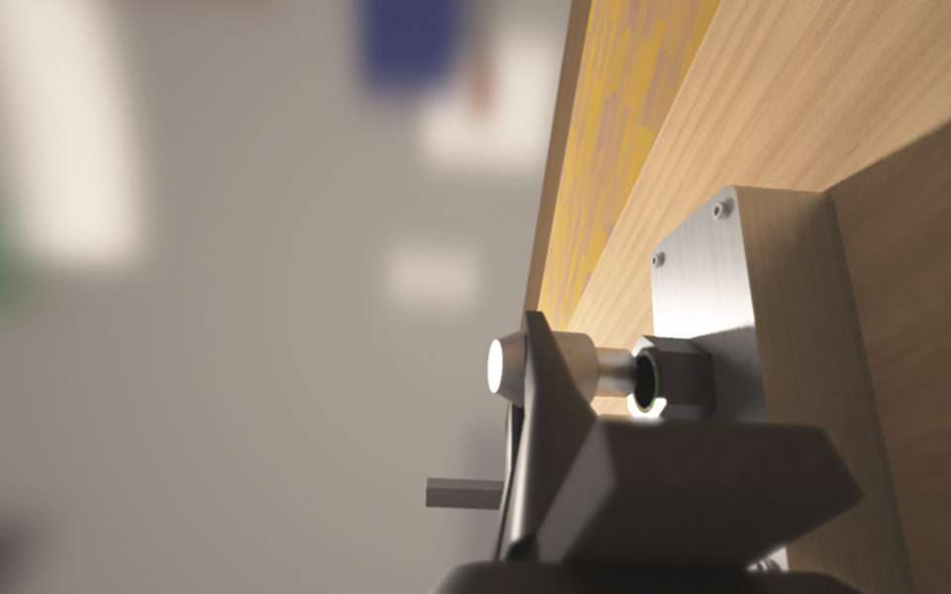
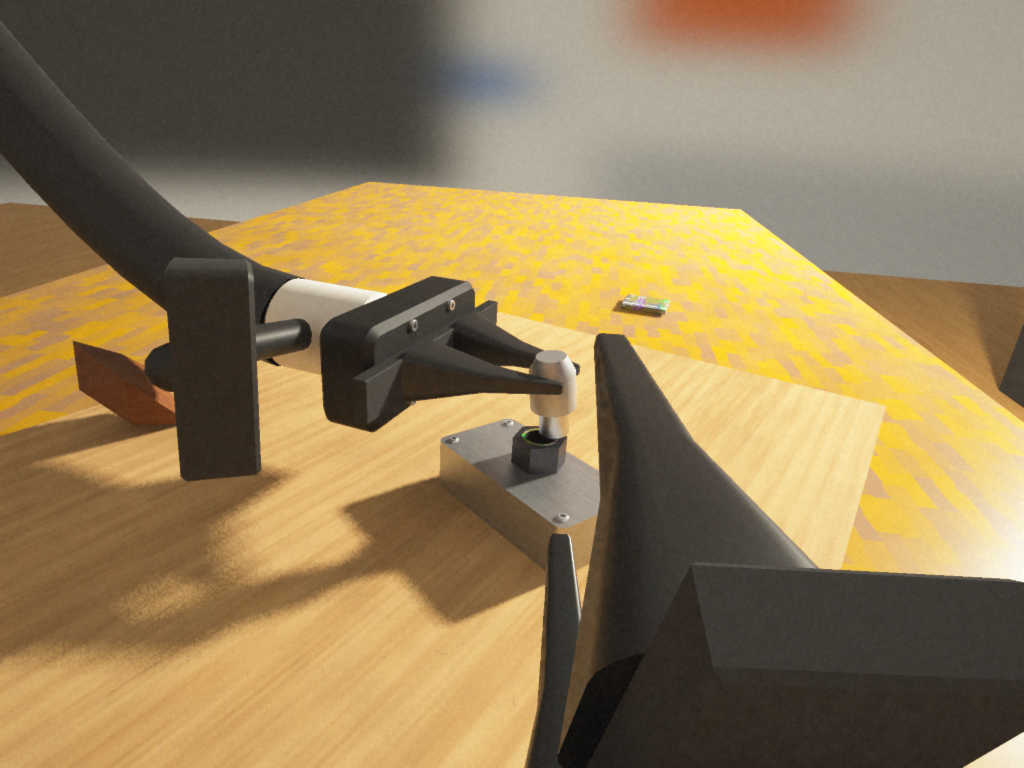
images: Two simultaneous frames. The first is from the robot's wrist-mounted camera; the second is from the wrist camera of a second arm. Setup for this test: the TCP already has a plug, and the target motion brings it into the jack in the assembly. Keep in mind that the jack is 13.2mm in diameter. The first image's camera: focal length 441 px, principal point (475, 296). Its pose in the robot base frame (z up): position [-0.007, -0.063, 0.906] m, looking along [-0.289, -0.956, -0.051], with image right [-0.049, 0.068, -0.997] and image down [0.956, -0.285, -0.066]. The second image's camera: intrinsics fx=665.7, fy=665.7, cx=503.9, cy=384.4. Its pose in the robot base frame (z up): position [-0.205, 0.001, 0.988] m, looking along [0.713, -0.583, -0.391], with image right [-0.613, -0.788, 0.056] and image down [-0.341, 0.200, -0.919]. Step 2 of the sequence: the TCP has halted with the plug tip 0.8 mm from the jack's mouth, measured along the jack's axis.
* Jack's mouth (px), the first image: (643, 381)
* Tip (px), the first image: (630, 373)
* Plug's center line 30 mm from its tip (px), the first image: (521, 367)
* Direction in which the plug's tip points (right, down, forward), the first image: [0.98, 0.08, 0.19]
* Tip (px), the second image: (554, 434)
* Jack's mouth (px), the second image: (540, 437)
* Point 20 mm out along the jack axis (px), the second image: (544, 394)
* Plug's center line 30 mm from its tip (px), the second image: (552, 371)
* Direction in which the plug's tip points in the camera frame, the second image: [0.07, 0.89, 0.45]
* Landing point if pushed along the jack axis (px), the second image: (554, 436)
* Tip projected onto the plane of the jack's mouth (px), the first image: (633, 373)
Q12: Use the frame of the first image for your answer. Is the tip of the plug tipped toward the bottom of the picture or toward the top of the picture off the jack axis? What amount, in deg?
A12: 0°
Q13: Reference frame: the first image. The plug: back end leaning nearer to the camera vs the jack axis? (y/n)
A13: Yes
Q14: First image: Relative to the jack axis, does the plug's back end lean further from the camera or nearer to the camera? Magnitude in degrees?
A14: Nearer, 8°
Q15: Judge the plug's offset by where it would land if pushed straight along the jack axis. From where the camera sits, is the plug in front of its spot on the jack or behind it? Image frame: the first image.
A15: behind
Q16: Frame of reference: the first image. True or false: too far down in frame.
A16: False
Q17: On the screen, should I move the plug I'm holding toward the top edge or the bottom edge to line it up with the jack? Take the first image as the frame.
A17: bottom
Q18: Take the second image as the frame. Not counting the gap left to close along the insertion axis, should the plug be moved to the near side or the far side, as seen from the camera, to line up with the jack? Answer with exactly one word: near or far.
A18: near
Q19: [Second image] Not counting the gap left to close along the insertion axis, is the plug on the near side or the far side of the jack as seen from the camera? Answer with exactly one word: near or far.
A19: far
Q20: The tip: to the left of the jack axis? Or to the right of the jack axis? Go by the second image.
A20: Right
